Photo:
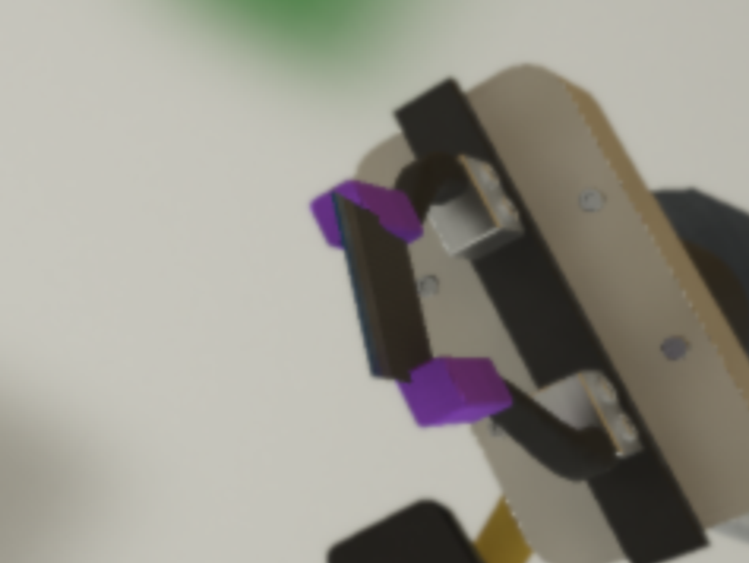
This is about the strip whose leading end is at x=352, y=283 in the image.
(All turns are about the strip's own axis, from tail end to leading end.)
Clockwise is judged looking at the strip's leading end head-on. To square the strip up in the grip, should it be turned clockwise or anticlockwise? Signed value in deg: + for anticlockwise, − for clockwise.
13.6
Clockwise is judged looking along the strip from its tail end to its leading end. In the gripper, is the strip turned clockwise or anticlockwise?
anticlockwise
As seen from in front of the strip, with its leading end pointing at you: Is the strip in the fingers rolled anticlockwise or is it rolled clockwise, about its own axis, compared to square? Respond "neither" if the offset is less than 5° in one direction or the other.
clockwise
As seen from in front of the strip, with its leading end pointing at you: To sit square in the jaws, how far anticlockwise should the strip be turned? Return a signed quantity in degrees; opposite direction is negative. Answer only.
13.6
